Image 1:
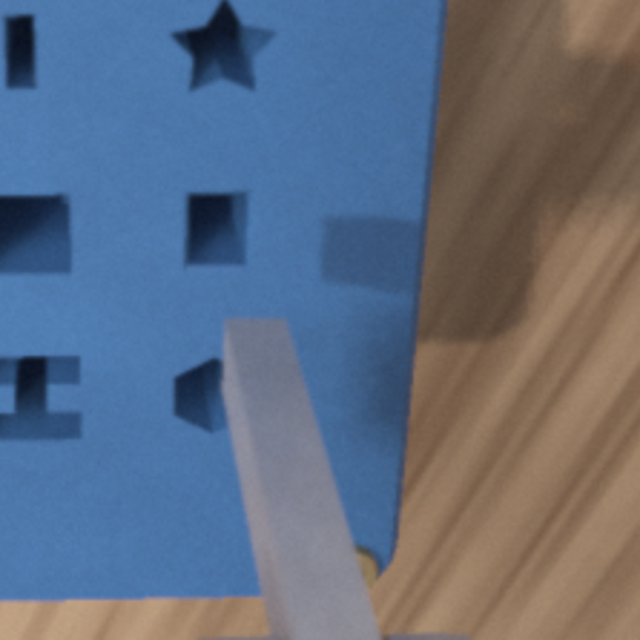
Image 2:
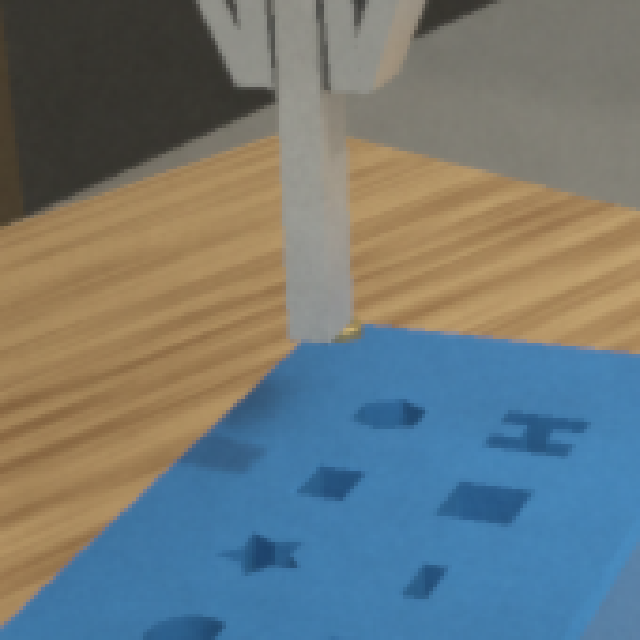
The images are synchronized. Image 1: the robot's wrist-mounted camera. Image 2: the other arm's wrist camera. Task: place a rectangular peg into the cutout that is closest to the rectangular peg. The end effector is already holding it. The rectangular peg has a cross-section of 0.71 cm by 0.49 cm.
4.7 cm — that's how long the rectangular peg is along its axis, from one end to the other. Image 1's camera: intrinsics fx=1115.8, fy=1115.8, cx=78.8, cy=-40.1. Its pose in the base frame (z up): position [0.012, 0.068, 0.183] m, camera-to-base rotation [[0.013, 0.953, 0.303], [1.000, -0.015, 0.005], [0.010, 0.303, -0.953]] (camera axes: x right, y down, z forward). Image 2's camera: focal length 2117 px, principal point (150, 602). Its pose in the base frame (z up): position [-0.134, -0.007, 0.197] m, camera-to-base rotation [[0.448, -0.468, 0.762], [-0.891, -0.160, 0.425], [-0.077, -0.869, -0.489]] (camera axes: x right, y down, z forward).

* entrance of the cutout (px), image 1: (218, 231)
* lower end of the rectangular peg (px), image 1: (253, 354)
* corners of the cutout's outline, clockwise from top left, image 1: (189, 195), (249, 194), (246, 267), (187, 268)
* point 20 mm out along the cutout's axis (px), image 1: (249, 363)
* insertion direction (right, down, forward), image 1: [-0.01, -0.30, 0.95]
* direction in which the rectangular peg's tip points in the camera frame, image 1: [-0.01, -0.31, 0.95]
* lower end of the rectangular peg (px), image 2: (320, 330)
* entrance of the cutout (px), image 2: (330, 480)
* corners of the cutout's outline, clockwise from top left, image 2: (320, 462), (366, 469), (340, 498), (293, 491)
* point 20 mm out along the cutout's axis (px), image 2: (324, 321)
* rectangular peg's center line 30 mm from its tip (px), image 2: (310, 67)
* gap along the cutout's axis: 18.8 mm
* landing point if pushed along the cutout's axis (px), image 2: (326, 479)
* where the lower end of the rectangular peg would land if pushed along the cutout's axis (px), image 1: (223, 231)
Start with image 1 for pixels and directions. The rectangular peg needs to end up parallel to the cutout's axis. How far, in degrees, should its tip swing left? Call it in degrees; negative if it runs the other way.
0
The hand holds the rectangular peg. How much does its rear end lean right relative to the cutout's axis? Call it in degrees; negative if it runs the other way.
0
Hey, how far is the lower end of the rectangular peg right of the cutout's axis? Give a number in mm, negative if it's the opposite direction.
+0.5
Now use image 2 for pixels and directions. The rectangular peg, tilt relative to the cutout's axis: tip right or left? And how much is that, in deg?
0 deg
